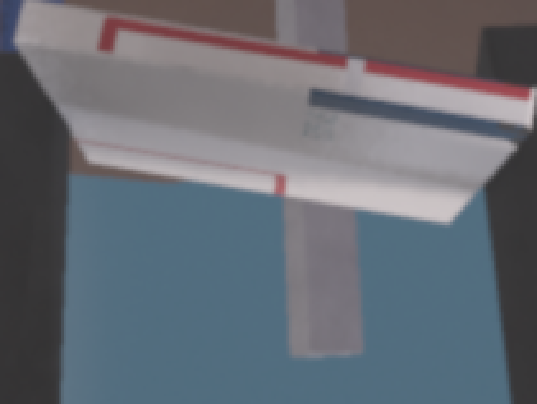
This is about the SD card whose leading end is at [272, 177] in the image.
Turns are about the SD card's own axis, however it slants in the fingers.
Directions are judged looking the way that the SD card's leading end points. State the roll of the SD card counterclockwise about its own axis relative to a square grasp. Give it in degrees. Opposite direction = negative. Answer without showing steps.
-13

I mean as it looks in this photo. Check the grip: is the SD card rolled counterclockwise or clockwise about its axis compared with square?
Clockwise

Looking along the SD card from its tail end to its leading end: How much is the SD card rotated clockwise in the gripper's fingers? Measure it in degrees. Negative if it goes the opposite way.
13

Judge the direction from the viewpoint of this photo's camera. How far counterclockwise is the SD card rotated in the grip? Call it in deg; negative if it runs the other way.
-13
